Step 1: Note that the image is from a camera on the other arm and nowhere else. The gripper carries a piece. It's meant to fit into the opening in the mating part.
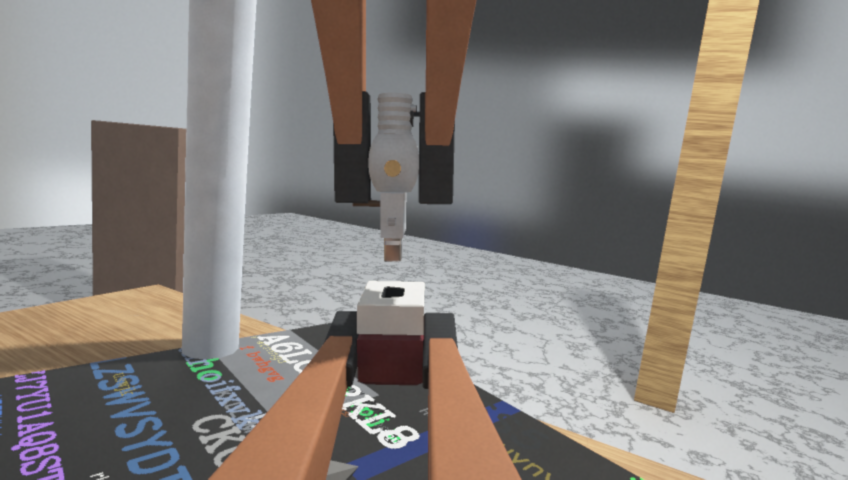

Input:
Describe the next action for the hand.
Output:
It's lined up and straight, so push it straight in.
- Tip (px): [393, 258]
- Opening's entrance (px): [393, 291]
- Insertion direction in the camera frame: [-0.02, 0.98, 0.18]
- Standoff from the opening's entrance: 10 mm
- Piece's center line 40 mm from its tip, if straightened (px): [394, 115]
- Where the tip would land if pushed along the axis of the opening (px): [393, 291]
